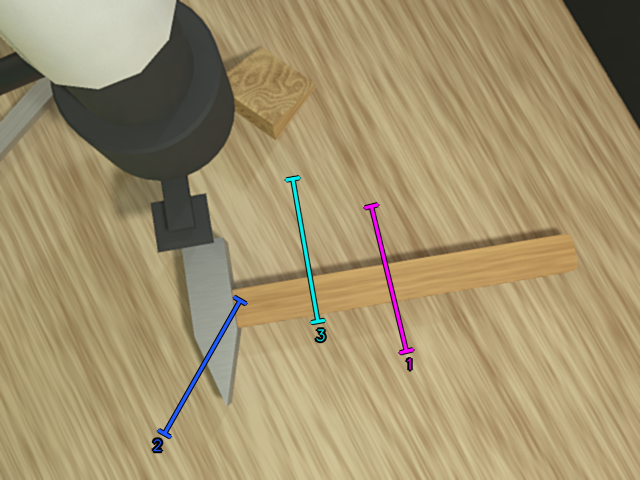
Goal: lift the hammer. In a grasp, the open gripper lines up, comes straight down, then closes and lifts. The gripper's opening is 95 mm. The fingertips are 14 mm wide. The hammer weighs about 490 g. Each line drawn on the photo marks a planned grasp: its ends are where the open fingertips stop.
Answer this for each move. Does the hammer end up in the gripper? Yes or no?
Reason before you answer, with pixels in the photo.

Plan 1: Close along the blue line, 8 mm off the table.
Open fingertips: [164, 433] and [240, 300]
Way in: a finger hits the hammer at [229, 294].
Answer: No
